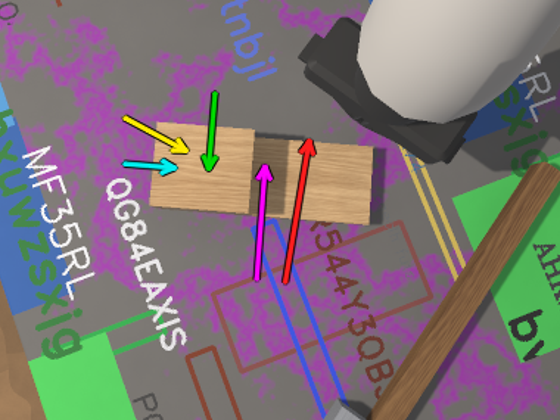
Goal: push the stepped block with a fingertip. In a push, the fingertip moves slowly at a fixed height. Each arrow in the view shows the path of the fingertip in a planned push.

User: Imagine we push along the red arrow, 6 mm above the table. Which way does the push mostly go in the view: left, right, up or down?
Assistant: up

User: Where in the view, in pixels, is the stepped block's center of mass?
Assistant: (236, 174)

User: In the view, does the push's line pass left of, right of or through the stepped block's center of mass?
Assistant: Right of it

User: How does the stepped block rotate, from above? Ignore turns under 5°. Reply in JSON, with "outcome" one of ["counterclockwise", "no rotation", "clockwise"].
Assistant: {"outcome": "counterclockwise"}
